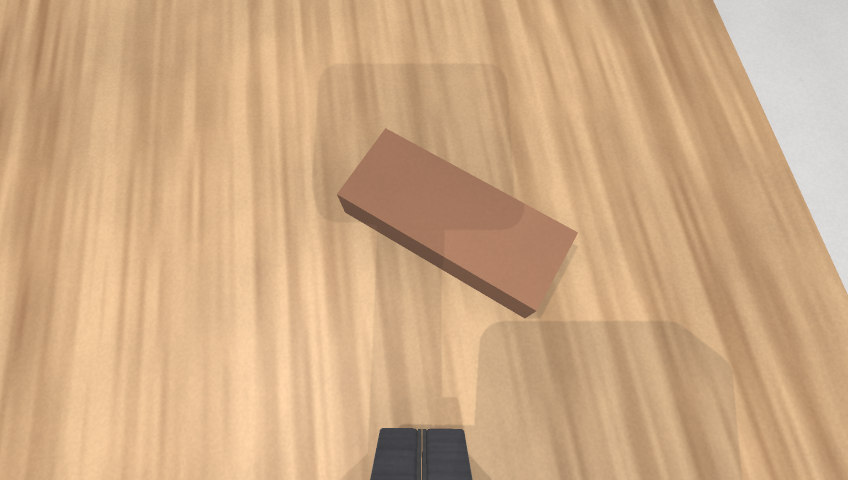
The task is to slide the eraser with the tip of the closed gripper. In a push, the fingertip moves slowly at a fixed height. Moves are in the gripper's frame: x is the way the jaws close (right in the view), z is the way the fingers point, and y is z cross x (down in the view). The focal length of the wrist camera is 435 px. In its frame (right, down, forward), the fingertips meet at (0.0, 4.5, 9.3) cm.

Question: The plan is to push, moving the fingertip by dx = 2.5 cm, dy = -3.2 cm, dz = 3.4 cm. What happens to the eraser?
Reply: It slides, and turns counterclockwise by about 35° (seen from above).

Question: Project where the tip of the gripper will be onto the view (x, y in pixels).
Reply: (526, 242)
